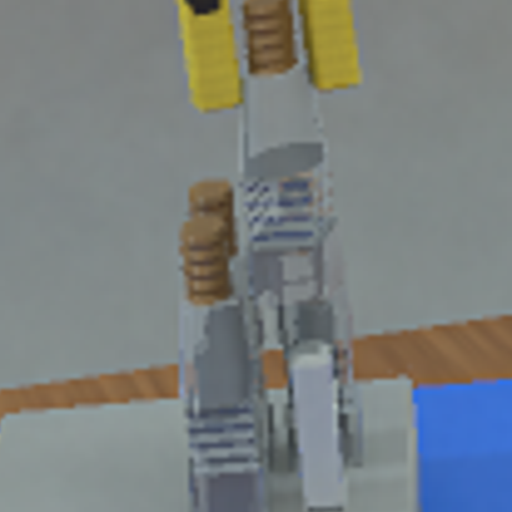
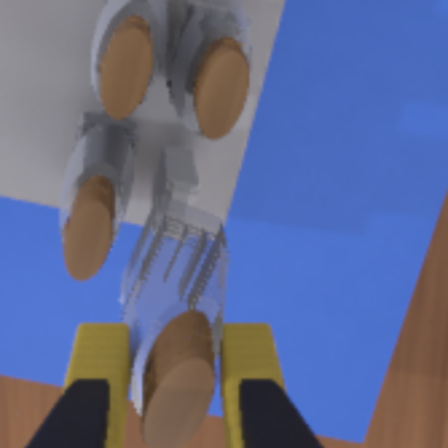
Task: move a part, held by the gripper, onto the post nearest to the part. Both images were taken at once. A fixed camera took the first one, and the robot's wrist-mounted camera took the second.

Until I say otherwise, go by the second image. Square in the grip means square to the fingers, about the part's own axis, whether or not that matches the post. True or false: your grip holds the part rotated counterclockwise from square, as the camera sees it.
False

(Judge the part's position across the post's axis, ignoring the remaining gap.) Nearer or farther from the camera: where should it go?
nearer

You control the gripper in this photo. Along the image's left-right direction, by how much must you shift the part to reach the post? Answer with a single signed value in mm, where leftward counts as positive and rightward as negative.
-1.4 mm

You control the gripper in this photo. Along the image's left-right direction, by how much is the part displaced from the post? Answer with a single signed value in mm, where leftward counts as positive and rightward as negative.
+1.4 mm

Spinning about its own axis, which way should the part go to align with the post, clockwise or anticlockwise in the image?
It should go anticlockwise.
